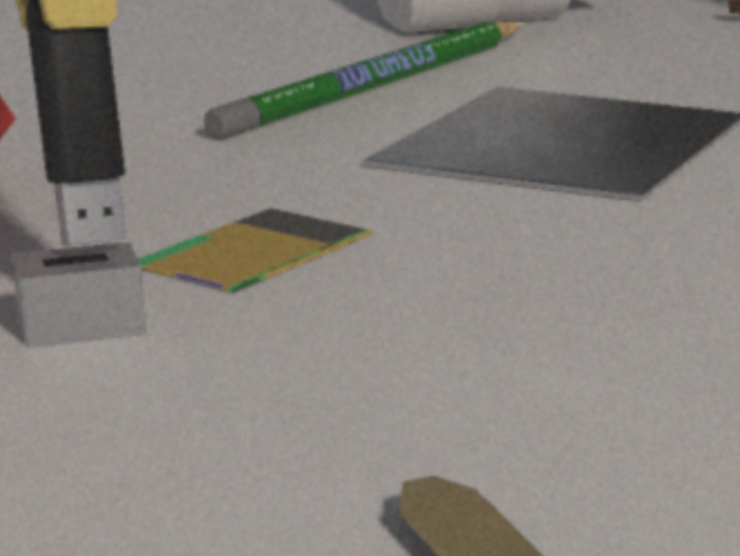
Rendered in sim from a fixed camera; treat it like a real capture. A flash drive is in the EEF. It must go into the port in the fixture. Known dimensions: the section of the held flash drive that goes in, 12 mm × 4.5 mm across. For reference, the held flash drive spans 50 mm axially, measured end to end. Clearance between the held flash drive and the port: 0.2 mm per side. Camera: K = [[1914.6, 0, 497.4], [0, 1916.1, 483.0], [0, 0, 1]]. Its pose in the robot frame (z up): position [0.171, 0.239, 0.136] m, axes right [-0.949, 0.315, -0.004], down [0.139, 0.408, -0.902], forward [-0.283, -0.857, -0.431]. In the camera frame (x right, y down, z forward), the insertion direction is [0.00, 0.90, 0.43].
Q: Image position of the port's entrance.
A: (75, 259)
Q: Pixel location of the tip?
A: (94, 242)
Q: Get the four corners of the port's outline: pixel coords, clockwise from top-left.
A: (41, 259), (105, 252), (109, 260), (44, 267)
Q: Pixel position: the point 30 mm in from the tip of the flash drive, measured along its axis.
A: (75, 85)
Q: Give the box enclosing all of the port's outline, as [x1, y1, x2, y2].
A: [41, 252, 109, 267]
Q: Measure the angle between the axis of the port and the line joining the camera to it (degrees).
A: 71.6°
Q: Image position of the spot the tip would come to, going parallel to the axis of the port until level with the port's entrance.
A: (95, 257)
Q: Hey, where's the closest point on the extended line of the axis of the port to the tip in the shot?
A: (73, 244)
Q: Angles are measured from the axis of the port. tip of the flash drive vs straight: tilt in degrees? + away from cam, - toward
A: -15.6°
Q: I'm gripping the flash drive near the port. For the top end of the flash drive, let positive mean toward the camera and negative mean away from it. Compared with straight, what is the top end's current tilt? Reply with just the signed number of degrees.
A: -15.6
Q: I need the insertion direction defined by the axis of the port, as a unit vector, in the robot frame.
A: [0.00, 0.00, -1.00]
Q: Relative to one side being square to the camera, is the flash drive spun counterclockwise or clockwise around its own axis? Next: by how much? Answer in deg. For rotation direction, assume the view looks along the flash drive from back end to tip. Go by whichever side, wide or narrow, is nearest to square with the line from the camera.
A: Counterclockwise, 21.1°
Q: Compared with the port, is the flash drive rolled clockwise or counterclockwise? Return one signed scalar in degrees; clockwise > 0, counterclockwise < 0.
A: -15.4
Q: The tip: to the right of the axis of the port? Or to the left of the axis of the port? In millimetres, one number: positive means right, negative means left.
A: 4.0
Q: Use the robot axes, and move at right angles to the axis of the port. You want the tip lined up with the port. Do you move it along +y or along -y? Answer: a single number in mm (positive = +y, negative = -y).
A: 0.2
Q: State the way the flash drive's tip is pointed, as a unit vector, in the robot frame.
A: [0.00, 0.27, -0.96]
